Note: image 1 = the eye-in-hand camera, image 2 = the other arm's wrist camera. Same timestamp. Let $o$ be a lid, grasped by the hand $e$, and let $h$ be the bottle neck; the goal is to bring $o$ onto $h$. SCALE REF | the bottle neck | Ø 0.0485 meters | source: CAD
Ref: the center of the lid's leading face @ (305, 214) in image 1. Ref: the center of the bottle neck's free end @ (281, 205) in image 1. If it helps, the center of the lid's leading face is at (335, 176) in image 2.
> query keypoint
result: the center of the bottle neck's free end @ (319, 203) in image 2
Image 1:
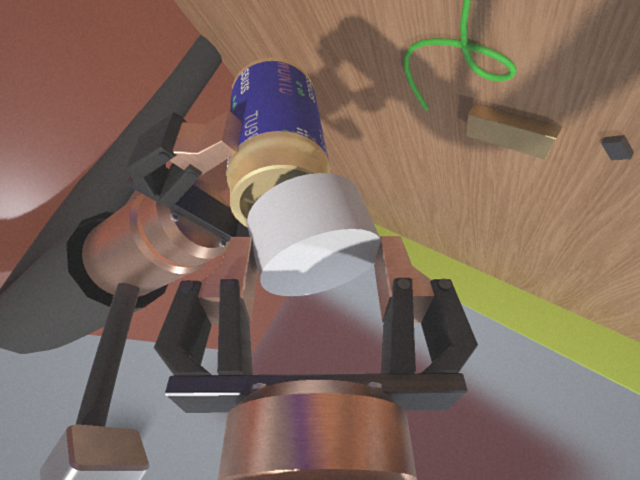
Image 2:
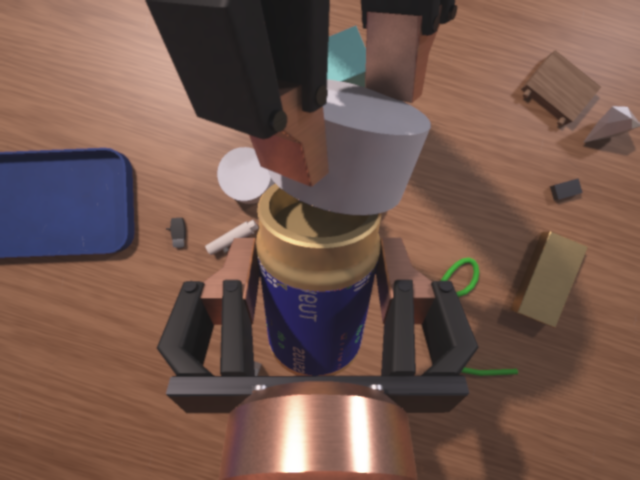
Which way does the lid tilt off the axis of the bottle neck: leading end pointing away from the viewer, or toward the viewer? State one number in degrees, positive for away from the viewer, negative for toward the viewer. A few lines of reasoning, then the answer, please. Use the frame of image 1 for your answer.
Leading end at (305, 214)
20 mm back along its center line: (317, 249)
If it were straight, that would be at (309, 248)
The difference has a component of 2.5 px away from the viewer
At about 1.32 px/mm, that's 2.5 / 1.32 = 1.9 mm
Its rear end leans asin(1.9 / 20) = 5° that way, so its leading end points toward the viewer
So: -5

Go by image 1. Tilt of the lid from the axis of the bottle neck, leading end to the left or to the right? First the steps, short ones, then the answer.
Leading end at (305, 214)
20 mm back along its center line: (317, 249)
If it were straight, that would be at (309, 248)
The difference has a component of 7.8 px to the right
At about 2.28 px/mm, that's 7.8 / 2.28 = 3.4 mm
Its rear end leans asin(3.4 / 20) = 10° that way, so its leading end points to the left
So: left

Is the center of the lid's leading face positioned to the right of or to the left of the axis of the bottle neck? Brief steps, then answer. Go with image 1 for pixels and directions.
Leading end at (305, 214), bottle neck at (281, 205)
Gap along the axis ≈ 7.3 mm
Pushed straight on, it lands at (303, 202)
Its miss has a component of 22.1 px to the right
Scale that way ≈ 2.08 px/mm
Offset = 22.1 / 2.08 = 10.6 mm
So: right
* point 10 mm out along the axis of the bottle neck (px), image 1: (282, 221)
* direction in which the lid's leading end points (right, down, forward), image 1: [-0.29, -0.82, 0.49]
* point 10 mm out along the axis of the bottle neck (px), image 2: (320, 181)
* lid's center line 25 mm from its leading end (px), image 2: (352, 113)
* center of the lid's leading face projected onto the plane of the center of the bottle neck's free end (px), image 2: (334, 191)

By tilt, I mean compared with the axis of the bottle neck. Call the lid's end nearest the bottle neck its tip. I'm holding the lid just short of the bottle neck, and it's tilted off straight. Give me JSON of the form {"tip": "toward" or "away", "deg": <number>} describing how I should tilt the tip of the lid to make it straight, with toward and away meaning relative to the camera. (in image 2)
{"tip": "away", "deg": 5}

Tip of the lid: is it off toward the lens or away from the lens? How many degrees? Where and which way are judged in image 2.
Toward the lens, 5°
